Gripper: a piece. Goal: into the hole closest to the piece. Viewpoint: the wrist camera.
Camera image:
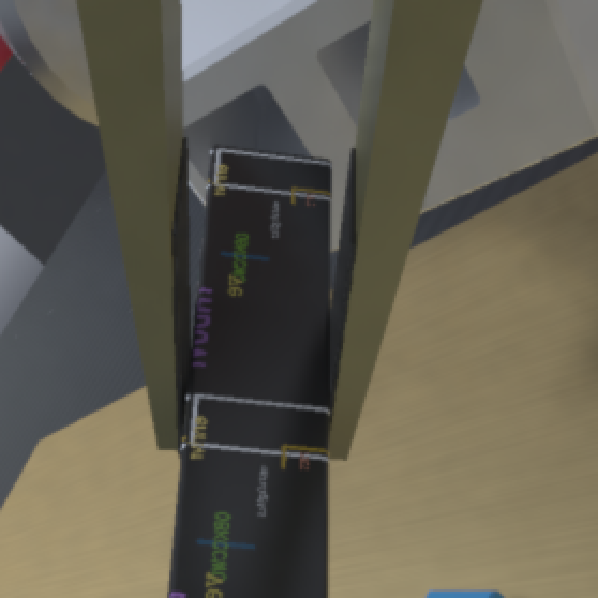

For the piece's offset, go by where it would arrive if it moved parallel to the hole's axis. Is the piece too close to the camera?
Yes.
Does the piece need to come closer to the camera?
No.
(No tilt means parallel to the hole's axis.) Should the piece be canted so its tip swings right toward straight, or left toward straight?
Right
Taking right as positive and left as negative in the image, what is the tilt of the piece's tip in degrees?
-6°
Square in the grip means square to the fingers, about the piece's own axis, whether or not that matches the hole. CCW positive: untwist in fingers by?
+4°
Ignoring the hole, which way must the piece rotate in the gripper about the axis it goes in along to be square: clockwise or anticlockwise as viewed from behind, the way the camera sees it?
anticlockwise
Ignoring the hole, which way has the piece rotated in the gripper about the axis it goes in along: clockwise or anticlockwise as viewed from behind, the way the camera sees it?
clockwise
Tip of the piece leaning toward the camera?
No
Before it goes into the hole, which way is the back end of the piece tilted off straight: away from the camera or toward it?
The back end is tilted 8° toward the camera.
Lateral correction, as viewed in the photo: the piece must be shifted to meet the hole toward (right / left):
Left
